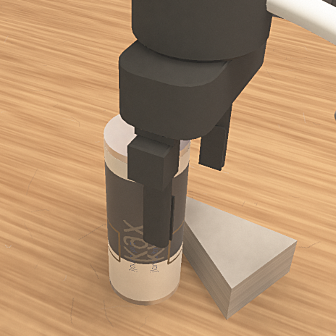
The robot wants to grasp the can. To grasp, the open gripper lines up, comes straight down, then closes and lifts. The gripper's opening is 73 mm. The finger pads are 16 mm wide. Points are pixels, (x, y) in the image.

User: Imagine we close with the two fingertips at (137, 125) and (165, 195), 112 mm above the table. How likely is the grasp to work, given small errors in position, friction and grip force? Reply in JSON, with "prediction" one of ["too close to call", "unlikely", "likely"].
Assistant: {"prediction": "likely"}
